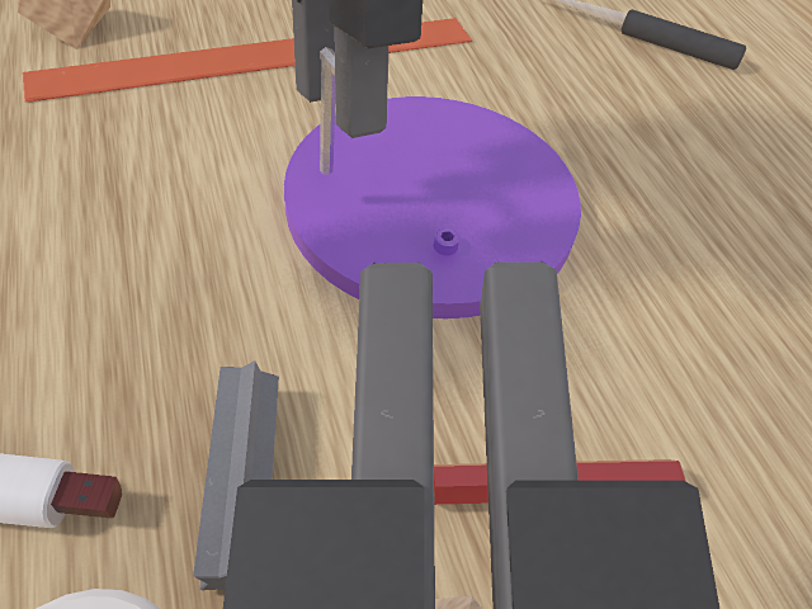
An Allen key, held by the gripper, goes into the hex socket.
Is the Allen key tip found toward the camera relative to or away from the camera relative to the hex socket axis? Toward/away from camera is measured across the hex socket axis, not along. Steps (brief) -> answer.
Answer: Tip at (326, 171), hex socket at (447, 236)
Gap along the axis ≈ 7.2 mm
Pushed straight in, it lands at (326, 188)
Its miss has a component of 36.6 px away from the camera
Scale that way ≈ 2.31 px/mm
Offset = 36.6 / 2.31 = 15.8 mm
Answer: away
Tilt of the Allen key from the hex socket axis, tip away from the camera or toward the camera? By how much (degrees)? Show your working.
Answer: Tip at (326, 171)
30 mm back along its center line: (328, 83)
If it were straight, that would be at (325, 86)
The difference has a component of 4.2 px away from the camera
At about 2.22 px/mm, that's 4.2 / 2.22 = 1.9 mm
Its upper end leans asin(1.9 / 30) = 4° that way, so its tip points toward the camera
Answer: 4° toward
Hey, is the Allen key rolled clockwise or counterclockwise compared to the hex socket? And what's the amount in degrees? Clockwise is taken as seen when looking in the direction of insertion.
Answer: Can't tell exactly from this view: probably between 17° clockwise and 14° counterclockwise. A closer look or another angle would help.
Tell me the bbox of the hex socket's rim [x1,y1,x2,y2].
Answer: [440, 231, 454, 241]
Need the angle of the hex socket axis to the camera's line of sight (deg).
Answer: 44
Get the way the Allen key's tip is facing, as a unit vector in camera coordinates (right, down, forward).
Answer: [-0.10, 0.66, 0.74]
